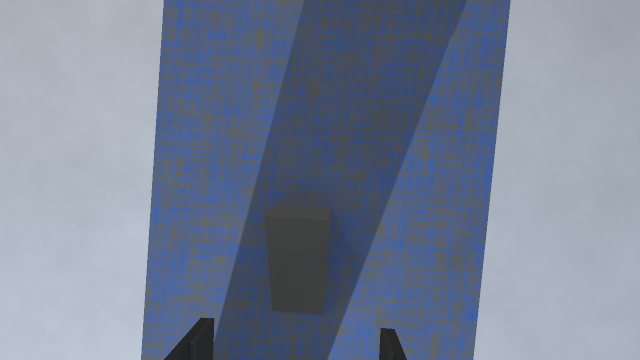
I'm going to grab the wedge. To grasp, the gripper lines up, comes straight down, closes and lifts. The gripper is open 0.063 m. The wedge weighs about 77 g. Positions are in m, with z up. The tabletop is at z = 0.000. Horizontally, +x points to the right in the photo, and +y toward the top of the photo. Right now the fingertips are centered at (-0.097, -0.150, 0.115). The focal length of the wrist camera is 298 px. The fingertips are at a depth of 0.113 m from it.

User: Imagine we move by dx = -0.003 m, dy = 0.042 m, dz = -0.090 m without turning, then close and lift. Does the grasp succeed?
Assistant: Yes.

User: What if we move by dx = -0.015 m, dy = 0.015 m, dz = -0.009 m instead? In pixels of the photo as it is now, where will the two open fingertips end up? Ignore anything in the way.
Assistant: (186, 296) and (338, 304)

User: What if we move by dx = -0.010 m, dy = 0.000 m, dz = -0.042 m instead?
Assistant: (226, 297) and (346, 303)

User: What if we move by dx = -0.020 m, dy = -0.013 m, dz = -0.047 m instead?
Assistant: (210, 317) and (326, 323)

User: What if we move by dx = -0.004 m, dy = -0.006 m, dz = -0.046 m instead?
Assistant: (239, 306) and (356, 312)

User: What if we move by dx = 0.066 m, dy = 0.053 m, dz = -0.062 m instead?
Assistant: (366, 194) and (477, 199)

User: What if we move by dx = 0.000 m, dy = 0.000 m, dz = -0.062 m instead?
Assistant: (254, 283) and (361, 288)

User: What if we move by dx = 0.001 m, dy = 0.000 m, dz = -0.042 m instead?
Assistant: (247, 297) and (368, 304)

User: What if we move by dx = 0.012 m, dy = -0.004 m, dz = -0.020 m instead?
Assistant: (256, 328) and (397, 337)
